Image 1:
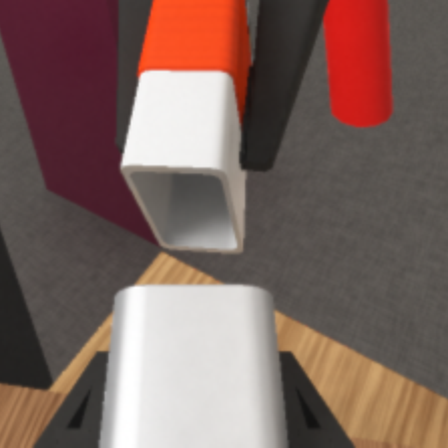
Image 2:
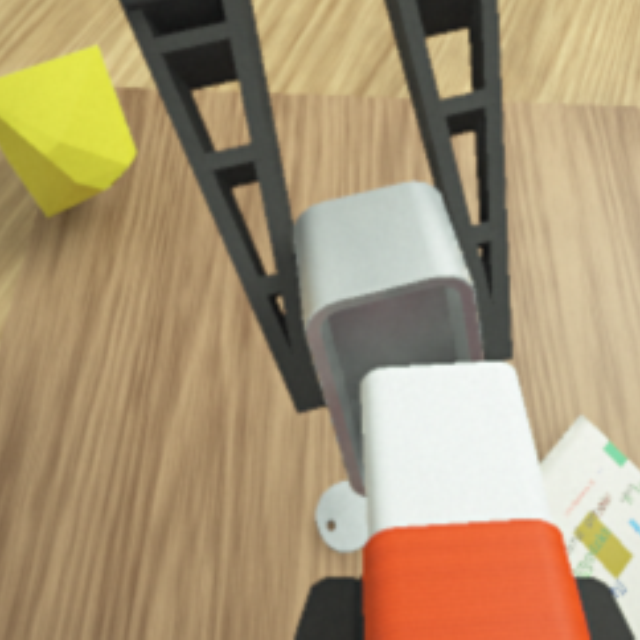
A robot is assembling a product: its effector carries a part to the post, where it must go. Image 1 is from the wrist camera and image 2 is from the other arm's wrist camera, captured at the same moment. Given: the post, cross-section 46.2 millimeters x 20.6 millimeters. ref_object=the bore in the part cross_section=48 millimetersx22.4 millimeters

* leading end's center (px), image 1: (193, 332)
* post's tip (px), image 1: (188, 214)
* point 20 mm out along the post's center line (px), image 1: (176, 325)
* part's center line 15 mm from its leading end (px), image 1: (193, 435)
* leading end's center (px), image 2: (408, 396)
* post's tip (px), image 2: (437, 482)
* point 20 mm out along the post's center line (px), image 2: (422, 367)
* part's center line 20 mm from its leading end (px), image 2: (386, 303)
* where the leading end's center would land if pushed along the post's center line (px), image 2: (421, 512)
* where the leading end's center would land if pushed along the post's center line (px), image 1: (203, 226)

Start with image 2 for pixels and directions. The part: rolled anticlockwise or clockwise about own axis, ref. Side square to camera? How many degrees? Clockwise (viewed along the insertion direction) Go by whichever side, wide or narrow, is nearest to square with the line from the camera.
anticlockwise, 1°

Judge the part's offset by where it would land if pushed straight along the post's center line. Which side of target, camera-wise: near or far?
Far.

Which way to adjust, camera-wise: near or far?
Near.

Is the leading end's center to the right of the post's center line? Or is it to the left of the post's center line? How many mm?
left, 2.9 mm

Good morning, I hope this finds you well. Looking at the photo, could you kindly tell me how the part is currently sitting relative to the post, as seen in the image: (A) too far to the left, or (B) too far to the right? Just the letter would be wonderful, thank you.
A

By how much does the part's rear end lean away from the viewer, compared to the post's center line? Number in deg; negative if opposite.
-4

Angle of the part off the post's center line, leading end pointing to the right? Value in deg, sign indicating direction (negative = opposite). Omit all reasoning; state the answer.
6

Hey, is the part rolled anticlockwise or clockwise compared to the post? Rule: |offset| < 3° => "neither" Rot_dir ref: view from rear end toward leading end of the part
clockwise

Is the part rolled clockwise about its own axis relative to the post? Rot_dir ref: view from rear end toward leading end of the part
yes
